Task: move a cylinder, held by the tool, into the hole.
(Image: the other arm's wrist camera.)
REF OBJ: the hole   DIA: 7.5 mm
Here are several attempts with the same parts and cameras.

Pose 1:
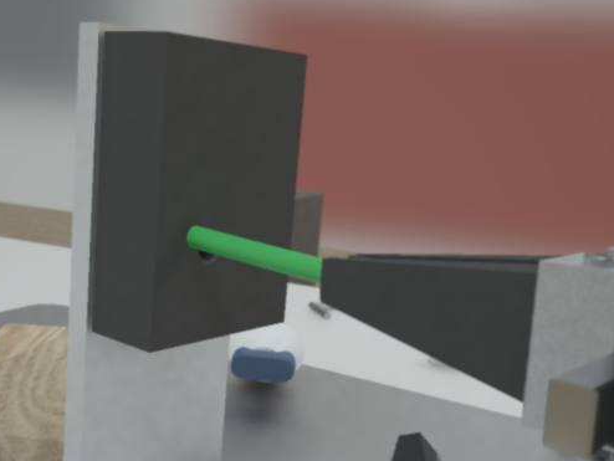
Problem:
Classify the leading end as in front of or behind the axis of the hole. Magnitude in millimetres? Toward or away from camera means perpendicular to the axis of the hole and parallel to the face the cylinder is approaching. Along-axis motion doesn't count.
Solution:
in front, 8.7 mm

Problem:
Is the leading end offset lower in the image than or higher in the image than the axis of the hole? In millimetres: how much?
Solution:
higher, 1.8 mm
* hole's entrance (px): (210, 247)
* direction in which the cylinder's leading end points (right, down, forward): [-0.79, -0.22, 0.57]

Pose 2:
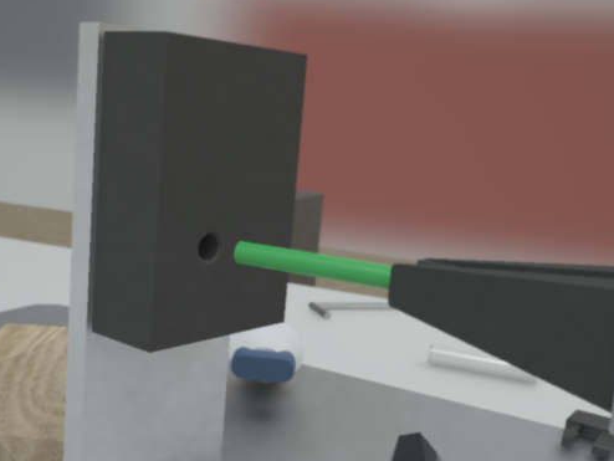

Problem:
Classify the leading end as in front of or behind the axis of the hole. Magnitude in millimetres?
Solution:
in front, 1.3 mm

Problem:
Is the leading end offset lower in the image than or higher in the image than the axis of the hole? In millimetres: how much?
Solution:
higher, 0.5 mm
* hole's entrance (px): (210, 247)
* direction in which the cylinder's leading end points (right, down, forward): [-0.90, -0.16, 0.42]

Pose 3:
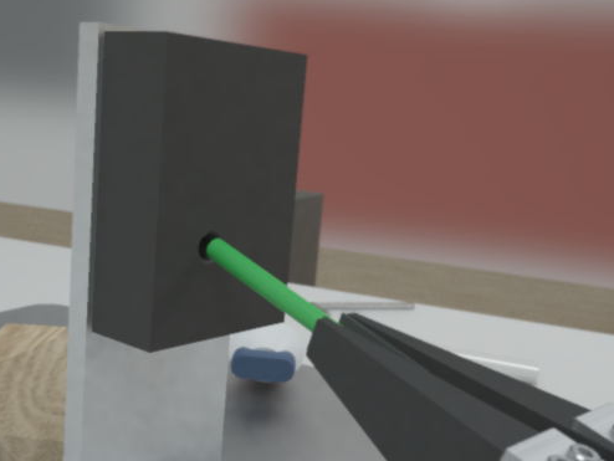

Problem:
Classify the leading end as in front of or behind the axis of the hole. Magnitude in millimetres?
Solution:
0.0 mm

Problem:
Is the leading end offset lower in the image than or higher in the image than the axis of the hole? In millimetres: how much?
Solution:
higher, 0.1 mm
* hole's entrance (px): (210, 247)
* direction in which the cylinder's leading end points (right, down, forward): [-0.65, -0.46, 0.61]

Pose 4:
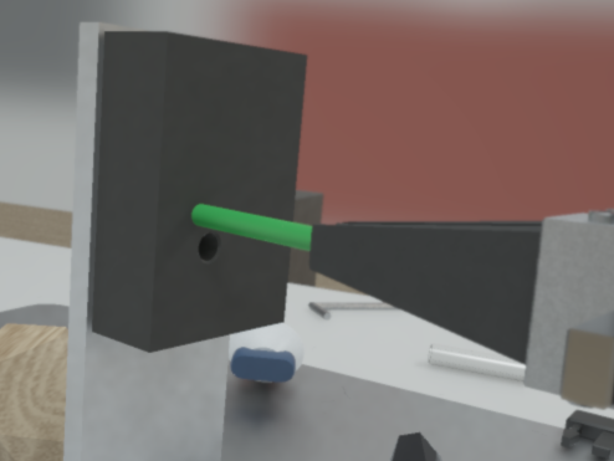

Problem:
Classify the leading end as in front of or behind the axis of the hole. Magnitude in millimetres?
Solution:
in front, 7.4 mm

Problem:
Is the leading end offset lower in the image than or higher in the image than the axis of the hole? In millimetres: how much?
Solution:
higher, 7.8 mm
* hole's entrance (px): (210, 247)
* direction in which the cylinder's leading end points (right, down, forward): [-0.72, -0.18, 0.67]

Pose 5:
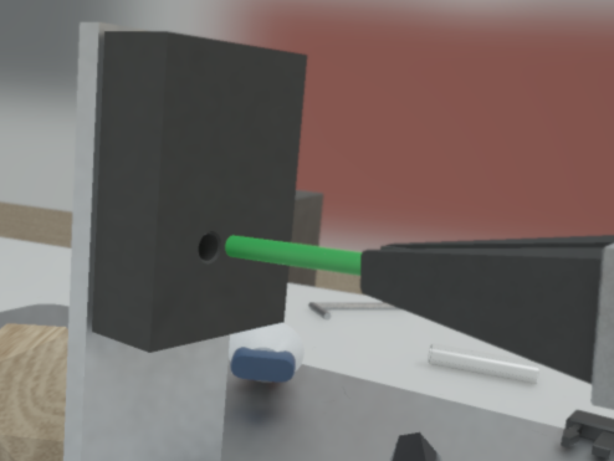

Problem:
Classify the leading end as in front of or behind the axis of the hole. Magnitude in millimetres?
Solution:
behind, 1.4 mm

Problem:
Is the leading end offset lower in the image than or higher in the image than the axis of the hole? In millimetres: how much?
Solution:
higher, 1.7 mm
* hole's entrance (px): (210, 247)
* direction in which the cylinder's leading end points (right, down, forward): [-0.78, -0.12, 0.61]
